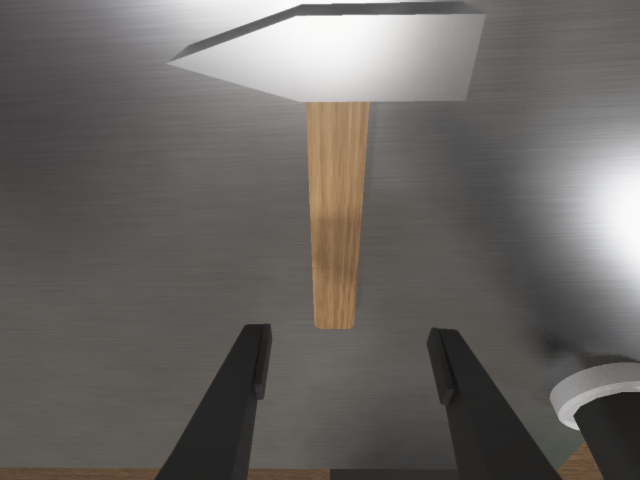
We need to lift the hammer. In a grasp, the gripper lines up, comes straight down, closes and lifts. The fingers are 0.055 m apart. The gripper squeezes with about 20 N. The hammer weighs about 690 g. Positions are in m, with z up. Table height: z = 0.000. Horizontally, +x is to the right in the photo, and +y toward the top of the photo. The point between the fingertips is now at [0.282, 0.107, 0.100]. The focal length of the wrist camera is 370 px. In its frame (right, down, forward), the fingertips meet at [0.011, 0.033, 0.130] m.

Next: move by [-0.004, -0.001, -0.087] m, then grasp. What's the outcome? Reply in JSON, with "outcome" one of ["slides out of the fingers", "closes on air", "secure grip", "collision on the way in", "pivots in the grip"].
{"outcome": "pivots in the grip"}
